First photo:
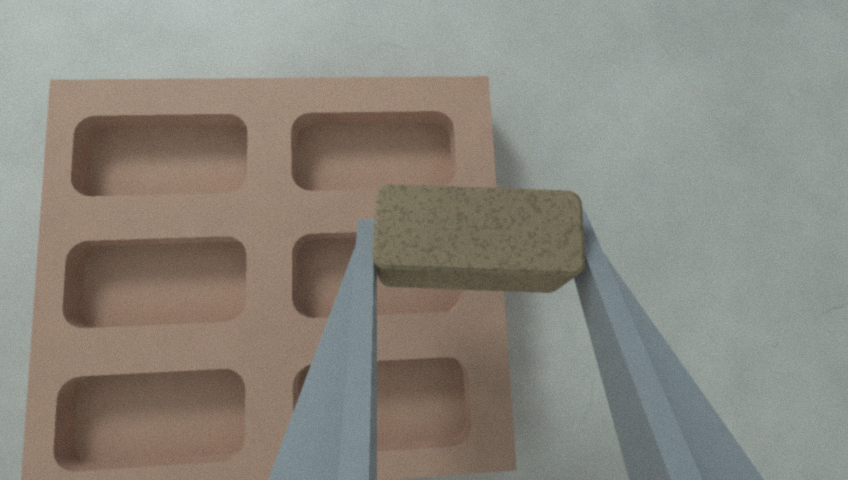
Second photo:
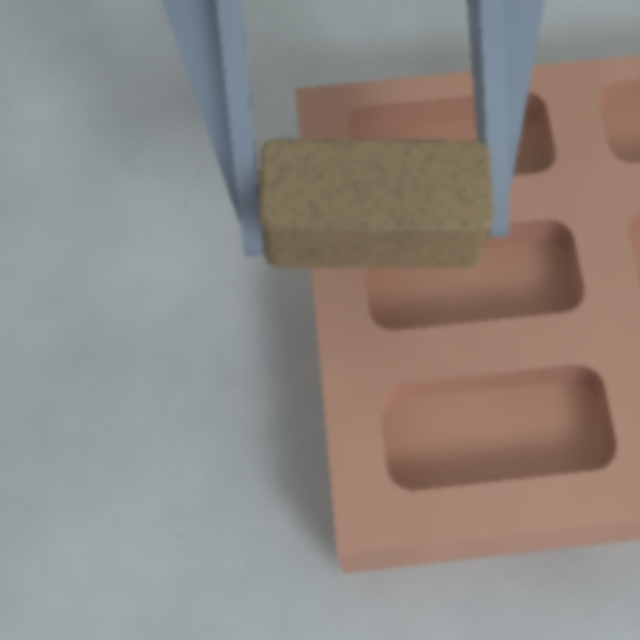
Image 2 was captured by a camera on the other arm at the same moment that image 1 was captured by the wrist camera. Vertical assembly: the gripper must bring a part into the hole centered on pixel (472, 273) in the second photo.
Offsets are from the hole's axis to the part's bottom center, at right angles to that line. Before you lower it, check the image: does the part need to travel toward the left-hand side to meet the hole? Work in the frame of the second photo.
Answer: No
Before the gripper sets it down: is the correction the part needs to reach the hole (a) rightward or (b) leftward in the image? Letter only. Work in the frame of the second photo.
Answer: a
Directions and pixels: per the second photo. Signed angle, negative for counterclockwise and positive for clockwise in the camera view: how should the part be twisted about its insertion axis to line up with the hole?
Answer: -5°
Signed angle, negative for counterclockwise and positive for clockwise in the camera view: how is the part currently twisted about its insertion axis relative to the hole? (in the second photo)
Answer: 5°
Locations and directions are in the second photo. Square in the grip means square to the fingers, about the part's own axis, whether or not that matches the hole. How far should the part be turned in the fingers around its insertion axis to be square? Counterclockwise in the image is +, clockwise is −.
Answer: 5°
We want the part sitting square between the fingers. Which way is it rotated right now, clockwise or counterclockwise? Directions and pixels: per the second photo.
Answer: Right now it's rotated clockwise, by 5°.
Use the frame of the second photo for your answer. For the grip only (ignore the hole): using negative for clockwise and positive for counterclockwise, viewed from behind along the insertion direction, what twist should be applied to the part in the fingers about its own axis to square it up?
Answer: 5°
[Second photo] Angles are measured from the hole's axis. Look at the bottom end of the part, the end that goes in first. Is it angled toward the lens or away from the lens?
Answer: away
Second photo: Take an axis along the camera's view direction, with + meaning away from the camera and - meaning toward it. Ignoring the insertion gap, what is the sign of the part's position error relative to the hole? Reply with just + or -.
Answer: -
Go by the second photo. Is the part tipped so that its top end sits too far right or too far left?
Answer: right
